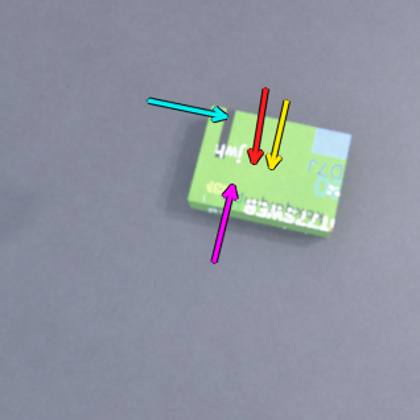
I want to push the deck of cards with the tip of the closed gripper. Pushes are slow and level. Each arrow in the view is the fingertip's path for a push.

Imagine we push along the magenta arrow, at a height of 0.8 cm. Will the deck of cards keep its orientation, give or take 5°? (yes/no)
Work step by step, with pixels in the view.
The push goes from [214, 261] to [232, 186].
In the view, it goes mostly up.
The center of mass is at [270, 171].
The push's line passes left of the center of mass.
Pushing up, left of the center of mass, turns it clockwise.
Answer: no
